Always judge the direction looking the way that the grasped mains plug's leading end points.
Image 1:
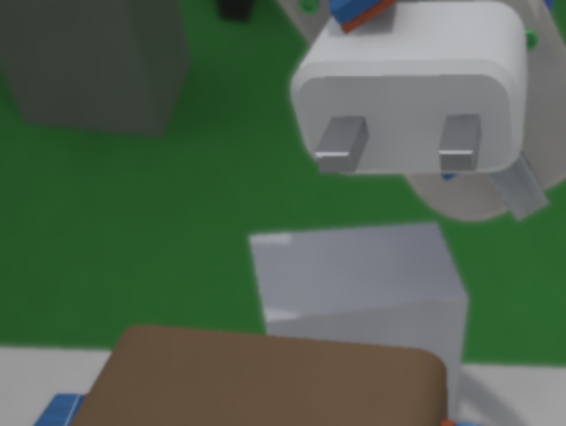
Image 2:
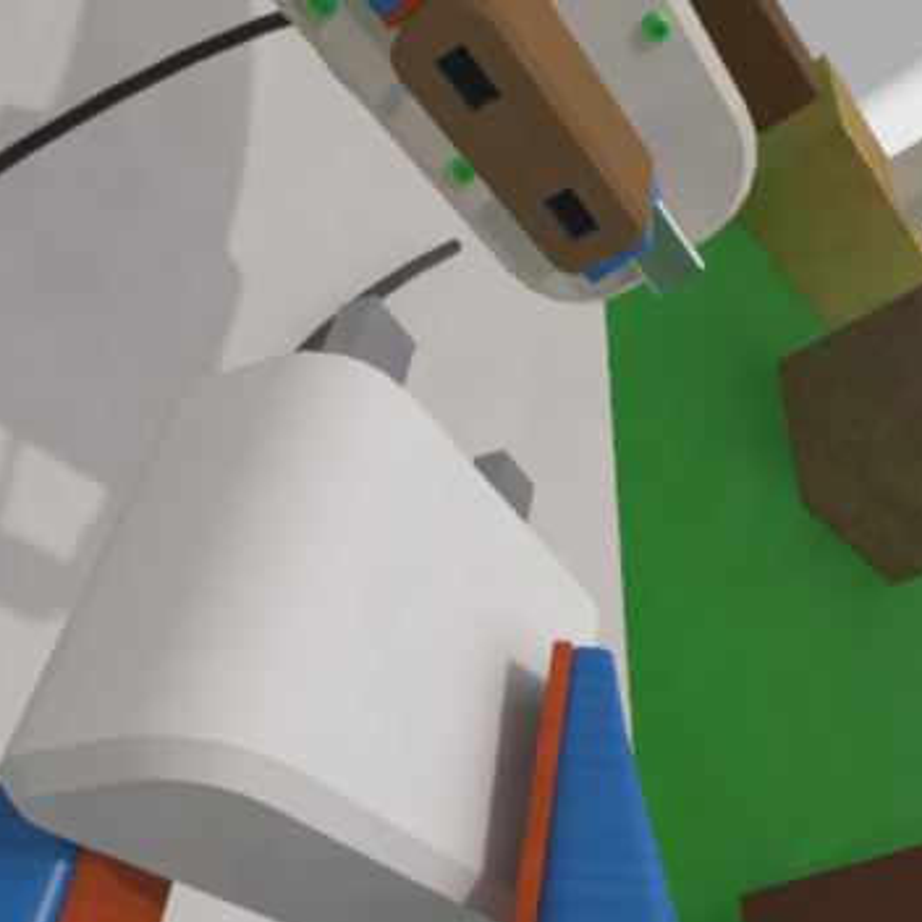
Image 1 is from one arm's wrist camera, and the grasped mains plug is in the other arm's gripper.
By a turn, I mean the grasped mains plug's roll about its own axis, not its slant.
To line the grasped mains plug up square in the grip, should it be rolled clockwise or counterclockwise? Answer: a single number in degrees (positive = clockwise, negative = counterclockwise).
26
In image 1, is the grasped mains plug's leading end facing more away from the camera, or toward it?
toward
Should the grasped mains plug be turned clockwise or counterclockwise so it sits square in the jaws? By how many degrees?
26 degrees clockwise
